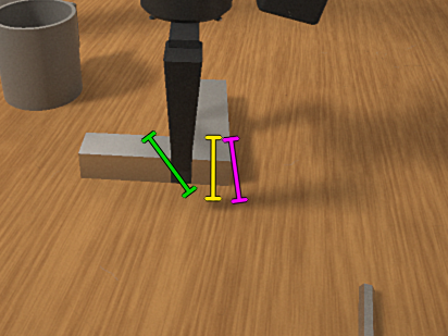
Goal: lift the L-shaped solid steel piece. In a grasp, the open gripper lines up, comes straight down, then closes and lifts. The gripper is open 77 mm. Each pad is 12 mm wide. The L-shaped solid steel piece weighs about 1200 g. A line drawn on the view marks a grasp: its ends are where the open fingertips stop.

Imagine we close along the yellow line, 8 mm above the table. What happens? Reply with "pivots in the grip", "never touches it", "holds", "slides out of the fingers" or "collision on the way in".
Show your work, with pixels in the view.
Open fingertips: (213, 198) and (213, 137)
Way in: a finger hits the L-shaped solid steel piece at (207, 121).
Answer: collision on the way in
